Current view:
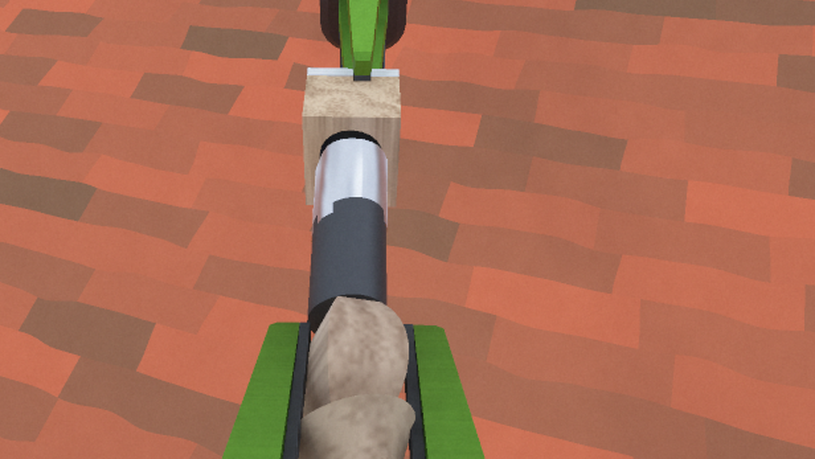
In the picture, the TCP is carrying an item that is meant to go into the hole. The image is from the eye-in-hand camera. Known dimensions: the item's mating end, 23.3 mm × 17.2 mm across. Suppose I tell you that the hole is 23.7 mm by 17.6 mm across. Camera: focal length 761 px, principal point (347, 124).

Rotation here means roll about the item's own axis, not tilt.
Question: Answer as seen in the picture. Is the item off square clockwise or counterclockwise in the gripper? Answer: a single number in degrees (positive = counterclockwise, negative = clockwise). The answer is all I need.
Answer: -15
